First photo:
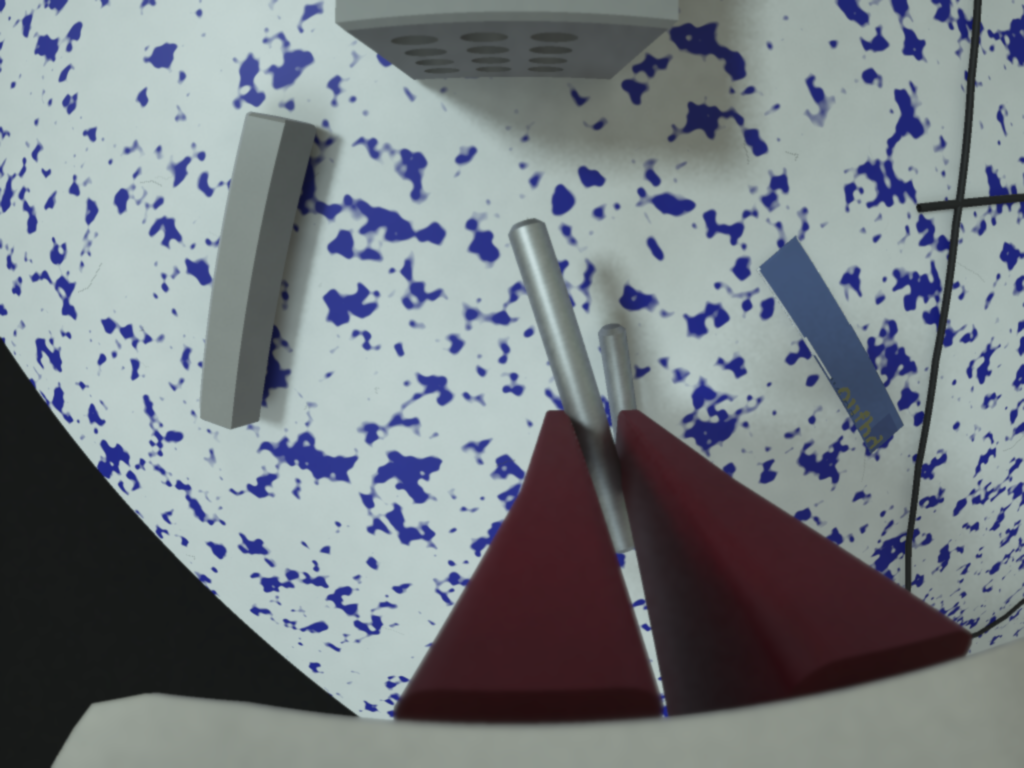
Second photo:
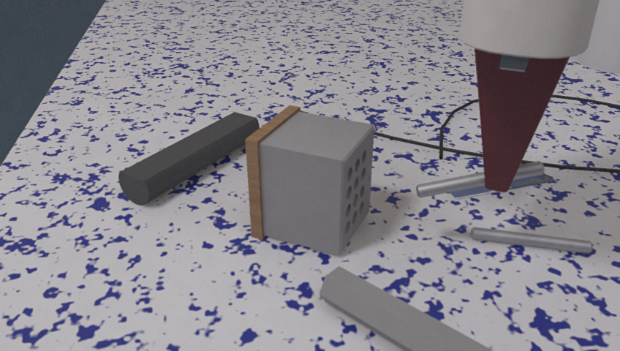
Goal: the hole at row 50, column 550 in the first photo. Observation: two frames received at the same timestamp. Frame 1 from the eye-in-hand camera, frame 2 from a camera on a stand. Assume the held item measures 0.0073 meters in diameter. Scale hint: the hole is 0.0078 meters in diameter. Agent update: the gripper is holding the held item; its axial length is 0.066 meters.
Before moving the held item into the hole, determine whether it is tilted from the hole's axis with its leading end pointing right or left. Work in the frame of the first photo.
left

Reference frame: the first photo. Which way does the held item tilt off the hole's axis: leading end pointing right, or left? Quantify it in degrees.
19° left

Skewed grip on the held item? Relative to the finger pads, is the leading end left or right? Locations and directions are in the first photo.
left

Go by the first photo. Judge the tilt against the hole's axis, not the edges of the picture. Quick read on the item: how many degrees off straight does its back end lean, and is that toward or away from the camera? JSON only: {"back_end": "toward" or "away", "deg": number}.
{"back_end": "toward", "deg": 17}

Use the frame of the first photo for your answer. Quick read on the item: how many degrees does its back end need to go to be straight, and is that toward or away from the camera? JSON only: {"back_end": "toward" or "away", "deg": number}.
{"back_end": "away", "deg": 17}

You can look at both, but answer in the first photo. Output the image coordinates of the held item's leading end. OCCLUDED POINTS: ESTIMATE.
(524, 222)

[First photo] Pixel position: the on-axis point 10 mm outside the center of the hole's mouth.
(550, 102)

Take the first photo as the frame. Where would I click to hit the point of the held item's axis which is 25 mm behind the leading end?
(565, 349)

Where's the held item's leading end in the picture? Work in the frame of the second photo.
(416, 191)

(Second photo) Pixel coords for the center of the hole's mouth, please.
(363, 174)

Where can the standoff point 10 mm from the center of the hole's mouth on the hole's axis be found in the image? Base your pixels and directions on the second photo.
(379, 177)

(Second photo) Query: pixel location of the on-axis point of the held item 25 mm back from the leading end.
(463, 182)

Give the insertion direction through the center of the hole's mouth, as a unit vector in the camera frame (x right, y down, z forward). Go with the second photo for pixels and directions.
[-0.91, -0.20, 0.36]

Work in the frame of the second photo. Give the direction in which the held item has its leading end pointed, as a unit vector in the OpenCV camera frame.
[-0.96, 0.20, 0.22]

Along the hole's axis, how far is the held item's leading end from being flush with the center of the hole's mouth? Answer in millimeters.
33 mm

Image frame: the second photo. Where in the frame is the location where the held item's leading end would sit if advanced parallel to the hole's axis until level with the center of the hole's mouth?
(360, 179)

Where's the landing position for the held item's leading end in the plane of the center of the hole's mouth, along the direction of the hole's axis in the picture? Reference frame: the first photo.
(524, 51)
